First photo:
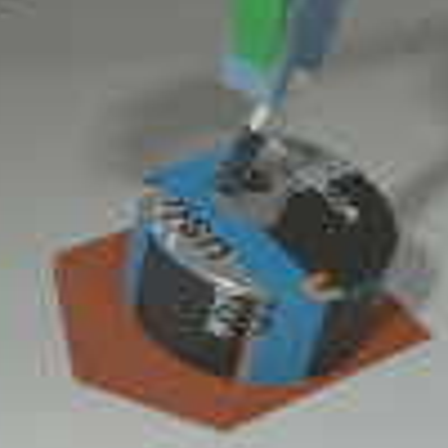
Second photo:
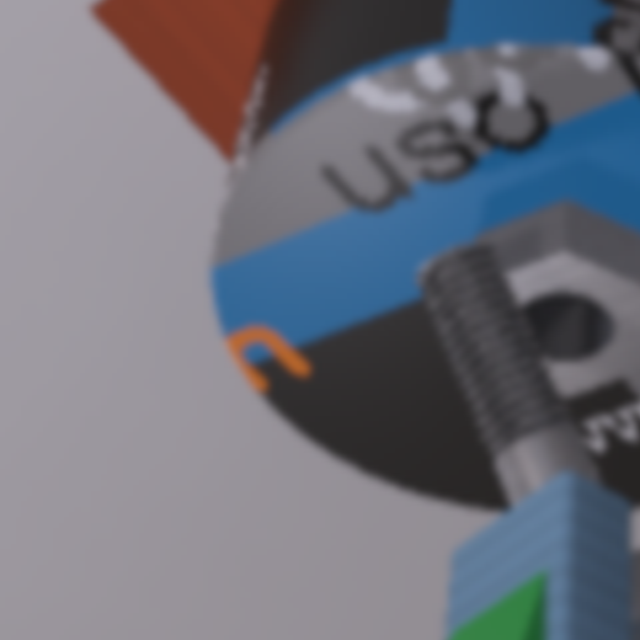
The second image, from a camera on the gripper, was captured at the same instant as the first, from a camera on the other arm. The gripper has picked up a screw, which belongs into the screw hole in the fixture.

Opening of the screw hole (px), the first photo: [255, 180]
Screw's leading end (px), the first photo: [220, 195]
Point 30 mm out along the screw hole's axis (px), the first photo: [288, 50]
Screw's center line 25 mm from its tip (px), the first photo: [285, 76]
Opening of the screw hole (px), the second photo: [563, 327]
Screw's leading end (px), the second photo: [454, 261]
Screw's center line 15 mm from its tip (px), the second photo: [542, 460]
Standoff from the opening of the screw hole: 1.7 mm
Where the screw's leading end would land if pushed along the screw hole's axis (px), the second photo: [456, 244]
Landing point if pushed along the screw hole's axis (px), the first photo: [218, 202]
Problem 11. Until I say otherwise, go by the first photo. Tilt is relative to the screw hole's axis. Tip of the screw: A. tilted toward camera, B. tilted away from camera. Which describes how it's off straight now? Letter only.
A
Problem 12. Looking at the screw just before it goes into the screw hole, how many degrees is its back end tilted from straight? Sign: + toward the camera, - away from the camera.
-32°
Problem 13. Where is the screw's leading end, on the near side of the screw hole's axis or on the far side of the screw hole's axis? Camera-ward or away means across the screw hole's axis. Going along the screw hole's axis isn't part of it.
Near side
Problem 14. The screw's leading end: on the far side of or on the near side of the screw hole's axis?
Near side
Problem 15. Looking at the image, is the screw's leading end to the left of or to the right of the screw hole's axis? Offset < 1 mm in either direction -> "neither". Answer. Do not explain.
Left
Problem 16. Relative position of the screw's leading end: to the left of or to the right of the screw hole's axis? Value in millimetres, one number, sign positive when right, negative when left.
-5.6
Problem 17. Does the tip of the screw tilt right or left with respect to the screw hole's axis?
Left
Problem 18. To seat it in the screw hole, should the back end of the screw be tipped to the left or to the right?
left
